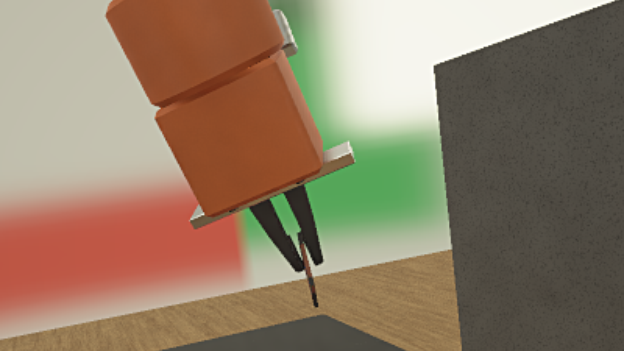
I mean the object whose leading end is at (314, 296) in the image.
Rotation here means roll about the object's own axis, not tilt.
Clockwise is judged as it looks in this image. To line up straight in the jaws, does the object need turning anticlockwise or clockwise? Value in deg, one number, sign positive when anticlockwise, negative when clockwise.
+15

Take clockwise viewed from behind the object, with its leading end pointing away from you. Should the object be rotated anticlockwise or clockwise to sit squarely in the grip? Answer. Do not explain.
Clockwise

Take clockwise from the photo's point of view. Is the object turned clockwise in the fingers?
Yes

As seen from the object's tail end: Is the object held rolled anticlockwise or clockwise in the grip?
Anticlockwise
